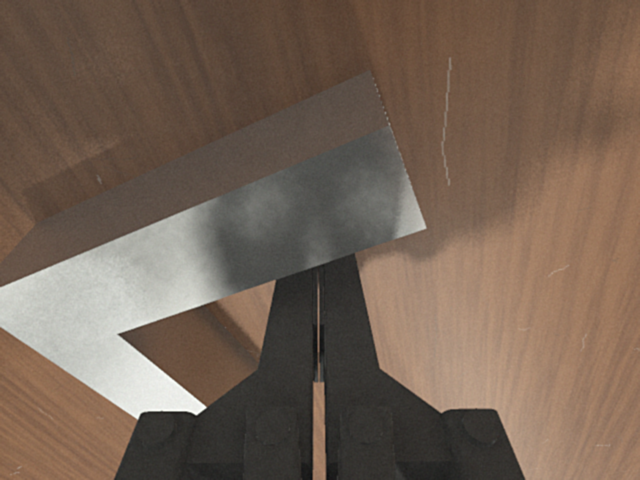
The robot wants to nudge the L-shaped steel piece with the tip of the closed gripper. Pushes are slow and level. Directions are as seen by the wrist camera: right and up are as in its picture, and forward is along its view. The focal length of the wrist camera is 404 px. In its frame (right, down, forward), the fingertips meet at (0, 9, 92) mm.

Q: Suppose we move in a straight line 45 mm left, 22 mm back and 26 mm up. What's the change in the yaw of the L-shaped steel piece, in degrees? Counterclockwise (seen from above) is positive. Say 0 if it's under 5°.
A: 48

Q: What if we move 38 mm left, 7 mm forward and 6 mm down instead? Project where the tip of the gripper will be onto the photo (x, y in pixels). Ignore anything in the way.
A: (163, 298)
